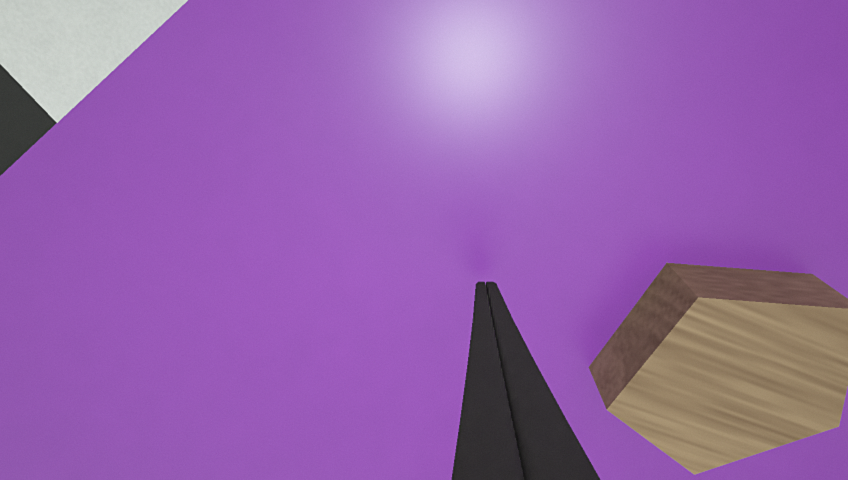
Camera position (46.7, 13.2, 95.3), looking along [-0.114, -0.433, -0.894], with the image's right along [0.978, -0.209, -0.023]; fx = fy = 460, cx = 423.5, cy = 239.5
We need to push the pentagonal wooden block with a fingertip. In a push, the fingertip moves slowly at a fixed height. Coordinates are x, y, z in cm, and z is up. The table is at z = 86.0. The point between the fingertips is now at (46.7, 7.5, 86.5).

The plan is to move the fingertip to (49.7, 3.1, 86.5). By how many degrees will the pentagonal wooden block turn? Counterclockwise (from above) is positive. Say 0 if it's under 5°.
25

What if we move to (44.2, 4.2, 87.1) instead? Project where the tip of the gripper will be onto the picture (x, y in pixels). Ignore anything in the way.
(408, 426)

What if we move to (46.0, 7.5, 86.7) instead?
(454, 298)

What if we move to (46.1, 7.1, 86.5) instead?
(463, 306)
